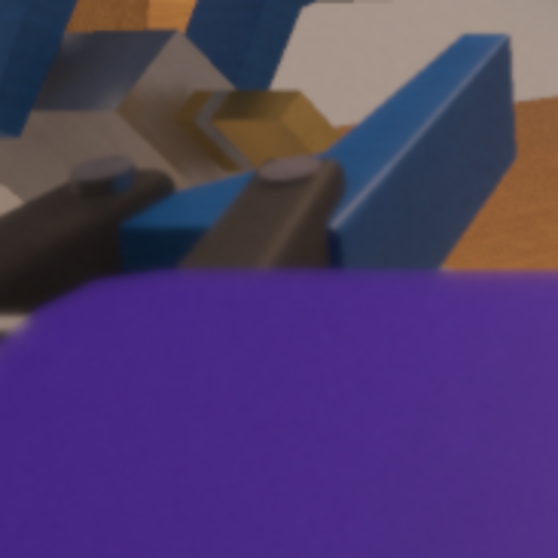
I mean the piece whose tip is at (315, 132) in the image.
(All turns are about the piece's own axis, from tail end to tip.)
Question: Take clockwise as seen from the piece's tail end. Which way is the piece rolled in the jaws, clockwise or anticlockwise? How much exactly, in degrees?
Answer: anticlockwise, 19°
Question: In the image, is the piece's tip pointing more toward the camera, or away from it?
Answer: toward
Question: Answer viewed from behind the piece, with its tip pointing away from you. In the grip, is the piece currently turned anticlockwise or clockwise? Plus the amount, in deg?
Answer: anticlockwise, 19°
